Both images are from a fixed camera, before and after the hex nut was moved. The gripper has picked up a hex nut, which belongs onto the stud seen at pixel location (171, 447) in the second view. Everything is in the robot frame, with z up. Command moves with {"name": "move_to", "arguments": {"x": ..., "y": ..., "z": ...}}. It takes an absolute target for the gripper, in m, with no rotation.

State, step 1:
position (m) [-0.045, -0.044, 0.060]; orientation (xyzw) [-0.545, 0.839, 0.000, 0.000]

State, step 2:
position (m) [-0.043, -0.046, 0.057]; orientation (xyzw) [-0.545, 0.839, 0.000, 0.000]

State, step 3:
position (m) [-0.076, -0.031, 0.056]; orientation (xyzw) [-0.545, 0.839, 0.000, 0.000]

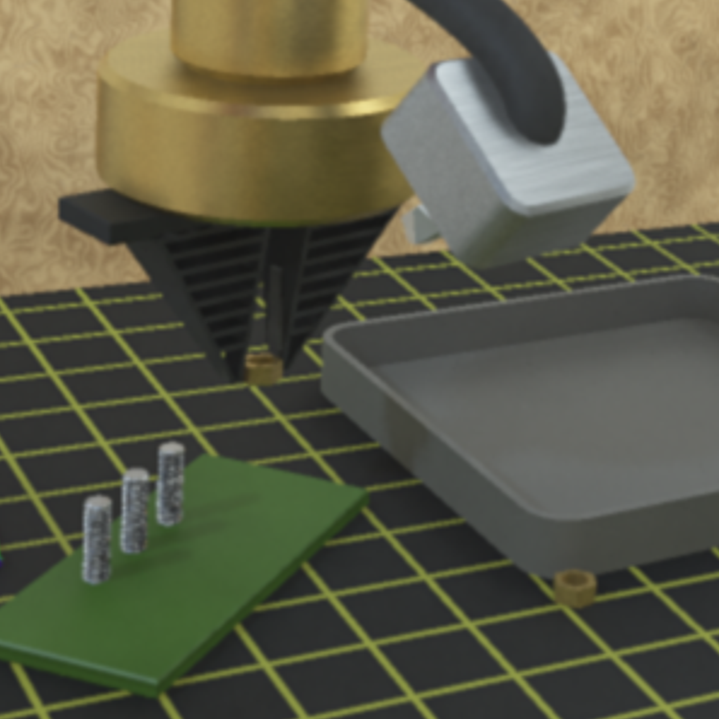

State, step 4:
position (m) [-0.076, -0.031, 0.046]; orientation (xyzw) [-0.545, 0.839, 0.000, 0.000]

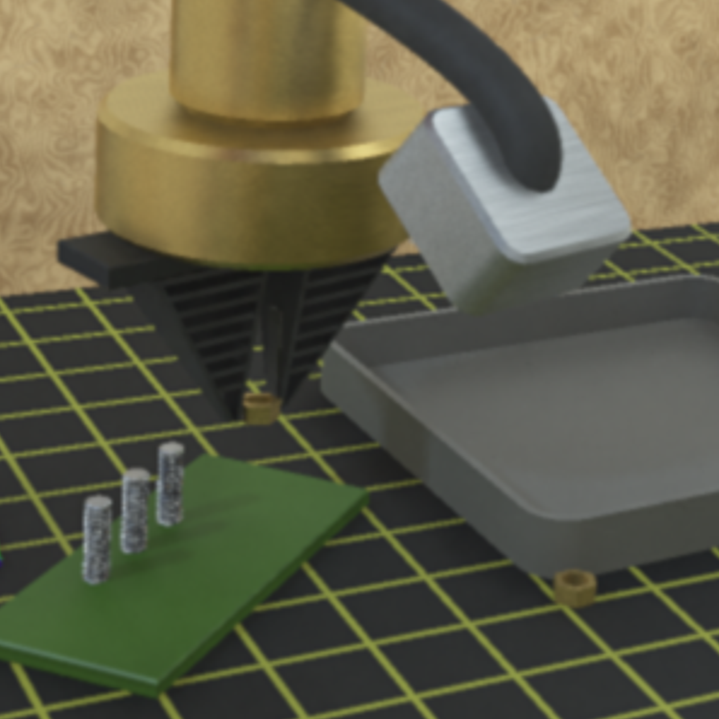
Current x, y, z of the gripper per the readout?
[-0.076, -0.031, 0.046]

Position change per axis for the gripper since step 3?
[0.000, 0.000, -0.010]

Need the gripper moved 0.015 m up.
{"name": "move_to", "arguments": {"x": -0.076, "y": -0.031, "z": 0.061}}
